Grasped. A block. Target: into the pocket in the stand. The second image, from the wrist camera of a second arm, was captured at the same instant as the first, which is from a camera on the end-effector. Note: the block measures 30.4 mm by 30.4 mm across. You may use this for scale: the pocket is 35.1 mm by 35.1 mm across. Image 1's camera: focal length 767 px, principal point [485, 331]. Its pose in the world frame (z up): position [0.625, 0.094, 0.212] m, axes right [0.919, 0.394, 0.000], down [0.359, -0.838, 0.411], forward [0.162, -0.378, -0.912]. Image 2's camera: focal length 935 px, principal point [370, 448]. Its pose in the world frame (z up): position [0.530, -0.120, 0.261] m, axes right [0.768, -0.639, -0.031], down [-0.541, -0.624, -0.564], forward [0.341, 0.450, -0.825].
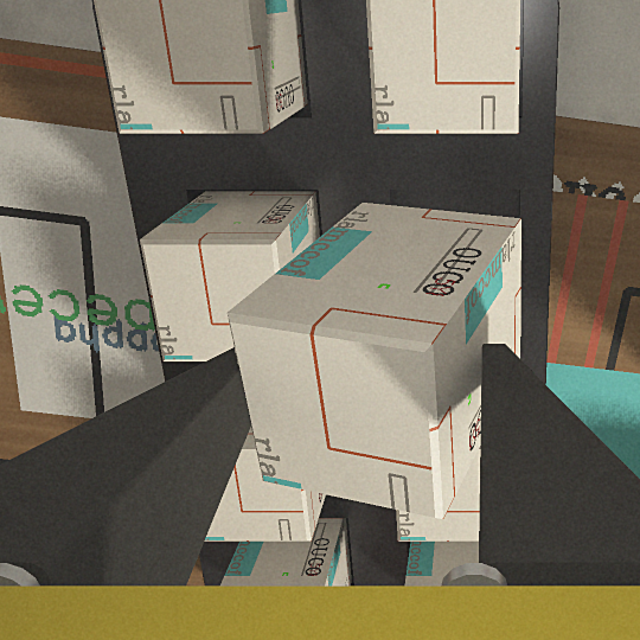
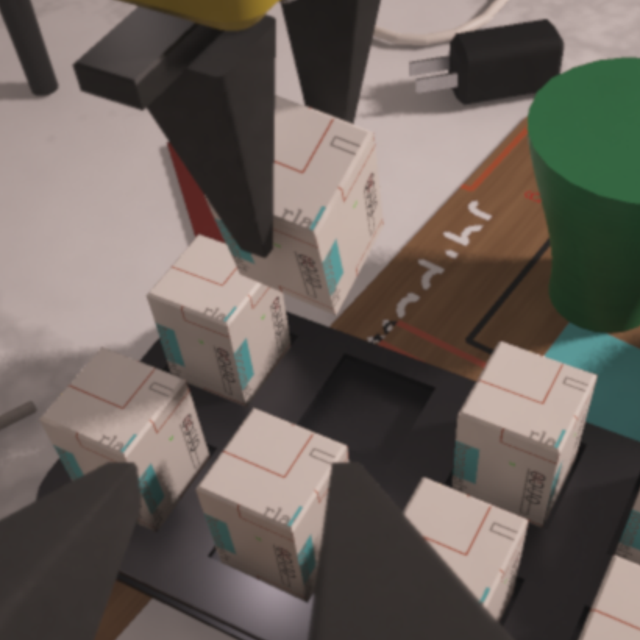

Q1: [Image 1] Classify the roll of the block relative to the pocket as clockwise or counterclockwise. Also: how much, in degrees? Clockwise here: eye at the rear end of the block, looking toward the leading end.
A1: 0°

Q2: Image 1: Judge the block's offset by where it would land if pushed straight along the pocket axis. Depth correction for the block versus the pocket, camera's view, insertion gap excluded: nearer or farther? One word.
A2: farther

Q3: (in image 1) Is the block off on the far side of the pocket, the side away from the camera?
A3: No

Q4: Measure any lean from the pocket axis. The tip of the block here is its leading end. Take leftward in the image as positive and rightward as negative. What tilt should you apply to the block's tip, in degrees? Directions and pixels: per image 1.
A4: 16°

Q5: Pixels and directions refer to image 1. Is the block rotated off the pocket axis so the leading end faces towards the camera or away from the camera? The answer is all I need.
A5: towards

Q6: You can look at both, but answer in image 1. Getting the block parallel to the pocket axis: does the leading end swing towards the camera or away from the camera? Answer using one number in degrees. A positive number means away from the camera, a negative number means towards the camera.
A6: 9
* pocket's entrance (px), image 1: [455, 252]
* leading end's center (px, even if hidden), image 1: [445, 283]
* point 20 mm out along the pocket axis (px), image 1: [452, 277]
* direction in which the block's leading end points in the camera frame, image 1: [0.30, -0.49, 0.82]
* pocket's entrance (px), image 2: [366, 406]
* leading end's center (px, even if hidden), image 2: [312, 251]
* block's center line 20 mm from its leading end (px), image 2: [302, 215]
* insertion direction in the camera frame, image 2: [0.03, 0.56, 0.83]
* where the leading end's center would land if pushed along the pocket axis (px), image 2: [327, 390]
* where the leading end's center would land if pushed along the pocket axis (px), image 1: [456, 199]

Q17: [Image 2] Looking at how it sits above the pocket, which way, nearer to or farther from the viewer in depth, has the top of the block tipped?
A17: Toward the viewer

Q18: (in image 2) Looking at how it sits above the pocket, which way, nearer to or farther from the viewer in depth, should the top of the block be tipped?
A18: Away from the viewer
